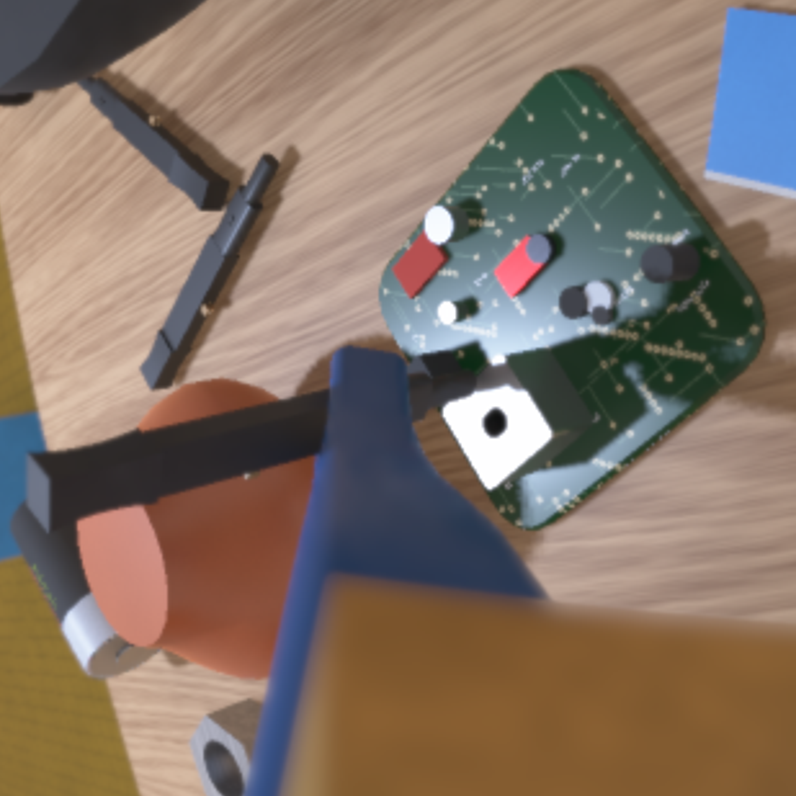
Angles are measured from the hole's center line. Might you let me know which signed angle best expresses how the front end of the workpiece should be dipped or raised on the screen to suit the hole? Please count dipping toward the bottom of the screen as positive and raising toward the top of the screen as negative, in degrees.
+2°
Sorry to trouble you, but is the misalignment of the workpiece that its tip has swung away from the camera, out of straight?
No
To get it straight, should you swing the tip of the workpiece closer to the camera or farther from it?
farther
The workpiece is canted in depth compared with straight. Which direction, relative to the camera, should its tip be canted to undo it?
Away from the camera
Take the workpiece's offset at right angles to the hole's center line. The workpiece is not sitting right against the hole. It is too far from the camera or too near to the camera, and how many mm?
Too far from the camera, by 2 mm.
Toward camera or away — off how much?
2 mm away from the camera.
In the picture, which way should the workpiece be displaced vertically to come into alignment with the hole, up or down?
Down
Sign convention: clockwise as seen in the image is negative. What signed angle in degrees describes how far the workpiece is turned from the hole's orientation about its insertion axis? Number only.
29
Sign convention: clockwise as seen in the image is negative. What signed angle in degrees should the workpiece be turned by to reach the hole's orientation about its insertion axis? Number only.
-29
